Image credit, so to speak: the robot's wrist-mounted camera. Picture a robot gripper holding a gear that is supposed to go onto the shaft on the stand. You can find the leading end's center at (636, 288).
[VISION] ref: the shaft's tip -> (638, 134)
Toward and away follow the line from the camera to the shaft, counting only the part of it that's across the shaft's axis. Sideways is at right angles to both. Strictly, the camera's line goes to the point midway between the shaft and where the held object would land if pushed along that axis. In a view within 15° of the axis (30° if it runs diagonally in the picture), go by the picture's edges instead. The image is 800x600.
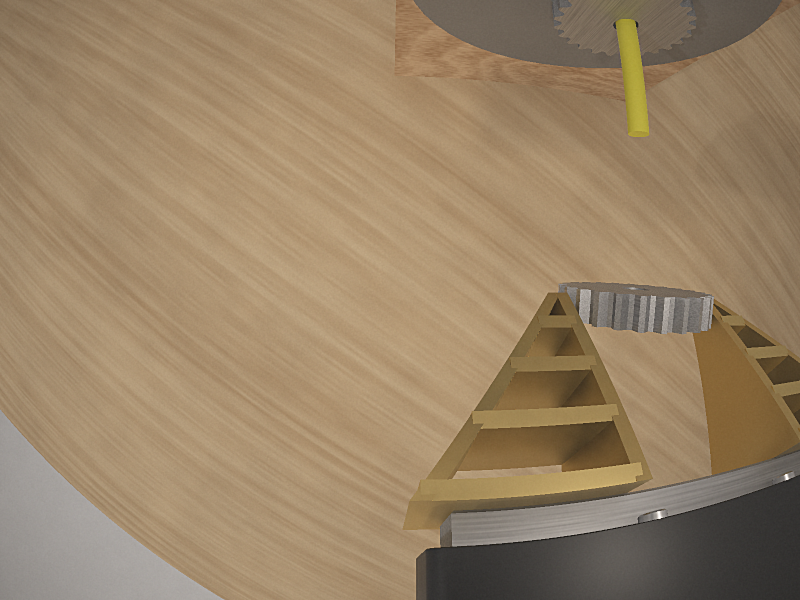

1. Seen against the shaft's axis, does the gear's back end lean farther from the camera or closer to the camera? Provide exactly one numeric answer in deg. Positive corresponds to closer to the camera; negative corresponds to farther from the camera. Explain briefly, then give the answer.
If it were straight, the gear would be seen about 93° from end-on
It's seen about 94° from end-on
Its back end leans 94 - 93 = 1° farther from the camera, so its leading end points closer to the camera
Answer: -1

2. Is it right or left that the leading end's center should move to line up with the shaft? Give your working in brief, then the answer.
Leading end at (636, 288), shaft at (638, 134)
Gap along the axis ≈ 37.4 mm
Pushed straight on, it lands at (635, 133)
Its miss has a component of 2.7 px left
Scale that way ≈ 3.95 px/mm
Offset = 2.7 / 3.95 = 0.7 mm
Answer: right

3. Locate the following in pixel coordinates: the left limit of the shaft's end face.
(628, 134)

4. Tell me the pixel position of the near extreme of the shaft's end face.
(638, 131)

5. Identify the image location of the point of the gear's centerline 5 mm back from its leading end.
(634, 309)

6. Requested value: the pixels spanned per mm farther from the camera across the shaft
1.1

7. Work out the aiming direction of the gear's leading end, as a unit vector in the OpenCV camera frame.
[0.02, -0.99, -0.12]

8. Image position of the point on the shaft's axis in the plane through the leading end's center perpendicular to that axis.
(639, 288)

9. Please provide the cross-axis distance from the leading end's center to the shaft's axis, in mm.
0.7 mm
